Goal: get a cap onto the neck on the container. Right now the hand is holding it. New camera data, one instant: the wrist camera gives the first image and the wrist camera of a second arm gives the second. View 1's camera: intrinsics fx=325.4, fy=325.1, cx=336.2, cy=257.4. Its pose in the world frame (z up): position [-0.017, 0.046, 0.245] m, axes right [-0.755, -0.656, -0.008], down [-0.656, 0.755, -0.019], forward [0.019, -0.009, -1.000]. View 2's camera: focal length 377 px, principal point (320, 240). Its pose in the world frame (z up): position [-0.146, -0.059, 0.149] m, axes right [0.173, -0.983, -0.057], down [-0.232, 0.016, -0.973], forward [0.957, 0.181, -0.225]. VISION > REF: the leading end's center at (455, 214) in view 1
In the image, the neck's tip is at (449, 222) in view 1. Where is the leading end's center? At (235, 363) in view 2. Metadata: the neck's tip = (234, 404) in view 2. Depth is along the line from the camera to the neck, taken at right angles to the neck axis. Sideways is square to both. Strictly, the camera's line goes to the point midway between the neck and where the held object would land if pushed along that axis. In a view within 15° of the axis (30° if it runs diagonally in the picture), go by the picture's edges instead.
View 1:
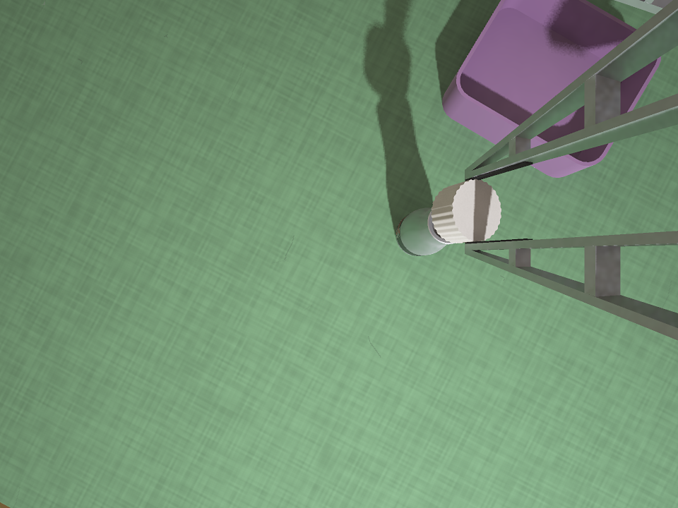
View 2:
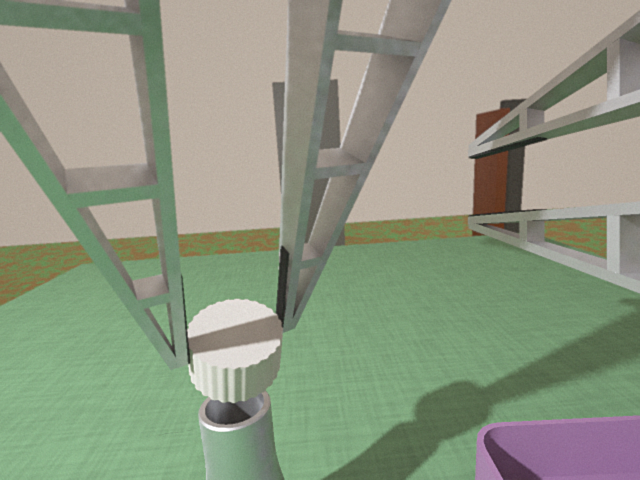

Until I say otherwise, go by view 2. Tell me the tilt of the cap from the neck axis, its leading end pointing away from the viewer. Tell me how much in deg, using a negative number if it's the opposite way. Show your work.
If it were straight, the cap would be seen about 60° from end-on
It's seen about 40° from end-on
Its rear end leans 60 - 40 = 20° toward the viewer, so its leading end points away from the viewer
=> 20

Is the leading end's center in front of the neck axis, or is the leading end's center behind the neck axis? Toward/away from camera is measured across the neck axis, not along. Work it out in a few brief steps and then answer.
View 2: leading end at (235, 363), neck at (234, 404)
View 1: leading end at (455, 214), neck at (449, 222)
Let g be the gap along the axis, d the offset away from view 2's camera, and s the offset to the right in view 2
s ≈ 1.8 mm
In view 2 it looks 11.9 mm out along the axis: 0.82 g + 0.57 d = 11.9
In view 1 it looks 3.9 mm out along the axis: 0.34 g - 0.77 d + 0.55 s = 3.9
Solving: g = 13.1 mm, d = 2.0 mm
=> Behind
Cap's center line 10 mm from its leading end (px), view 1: (470, 211)
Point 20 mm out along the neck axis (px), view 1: (463, 217)
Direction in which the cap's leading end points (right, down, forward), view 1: [-0.35, 0.00, 0.94]
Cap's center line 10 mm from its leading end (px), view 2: (235, 341)
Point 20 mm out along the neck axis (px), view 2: (227, 347)
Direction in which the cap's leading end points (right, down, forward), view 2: [-0.12, 0.85, 0.52]
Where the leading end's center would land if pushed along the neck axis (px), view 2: (240, 399)
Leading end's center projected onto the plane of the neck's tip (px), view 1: (446, 218)
